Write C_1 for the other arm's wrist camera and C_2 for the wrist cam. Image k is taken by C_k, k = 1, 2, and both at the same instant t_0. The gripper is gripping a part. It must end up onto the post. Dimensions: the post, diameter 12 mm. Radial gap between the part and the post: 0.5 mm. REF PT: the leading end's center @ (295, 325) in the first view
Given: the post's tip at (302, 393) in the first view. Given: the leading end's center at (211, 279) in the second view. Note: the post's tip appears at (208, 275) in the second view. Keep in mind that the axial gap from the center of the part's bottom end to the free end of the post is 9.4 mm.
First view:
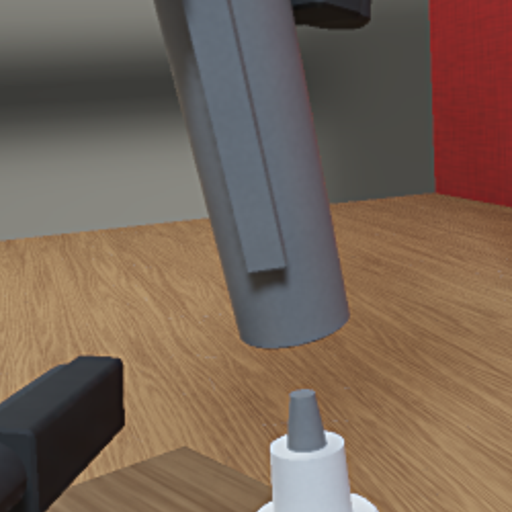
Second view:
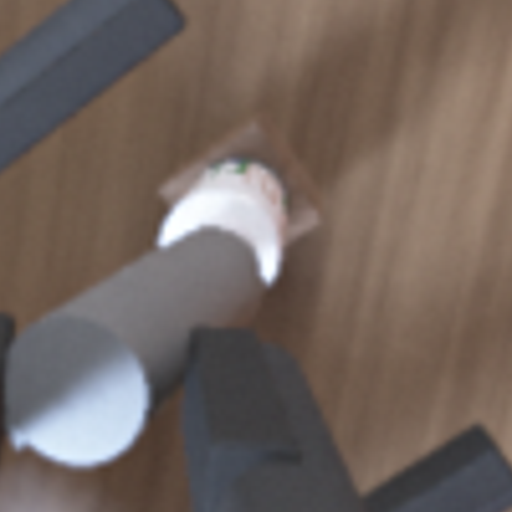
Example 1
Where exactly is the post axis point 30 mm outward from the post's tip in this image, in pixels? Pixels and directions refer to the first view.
(282, 177)

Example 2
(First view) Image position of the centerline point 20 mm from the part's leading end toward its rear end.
(263, 184)

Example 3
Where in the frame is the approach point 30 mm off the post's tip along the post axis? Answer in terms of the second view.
(186, 325)

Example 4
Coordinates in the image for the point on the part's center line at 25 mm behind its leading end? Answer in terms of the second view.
(161, 319)

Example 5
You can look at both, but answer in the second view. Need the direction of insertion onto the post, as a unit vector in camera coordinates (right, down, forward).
[0.18, -0.28, 0.94]

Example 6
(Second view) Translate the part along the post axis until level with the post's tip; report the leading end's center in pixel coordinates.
(217, 266)

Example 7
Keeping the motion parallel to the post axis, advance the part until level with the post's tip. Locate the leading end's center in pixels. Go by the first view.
(300, 388)

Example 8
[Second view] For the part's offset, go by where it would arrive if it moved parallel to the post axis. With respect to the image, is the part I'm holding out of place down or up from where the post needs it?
up

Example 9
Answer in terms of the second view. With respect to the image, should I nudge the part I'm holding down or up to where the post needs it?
down

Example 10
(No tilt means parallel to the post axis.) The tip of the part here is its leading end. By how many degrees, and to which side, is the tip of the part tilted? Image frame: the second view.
9.3° to the right

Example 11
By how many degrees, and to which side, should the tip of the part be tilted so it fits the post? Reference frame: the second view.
9.3° to the left

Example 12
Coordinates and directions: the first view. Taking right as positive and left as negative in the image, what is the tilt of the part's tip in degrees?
6.8°

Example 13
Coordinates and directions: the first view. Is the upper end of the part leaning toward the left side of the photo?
Yes

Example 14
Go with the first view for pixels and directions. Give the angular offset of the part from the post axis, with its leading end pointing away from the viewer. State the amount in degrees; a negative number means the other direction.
6.4

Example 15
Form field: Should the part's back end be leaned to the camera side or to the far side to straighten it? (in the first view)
The back end should be leaned 6.4° to the far side.
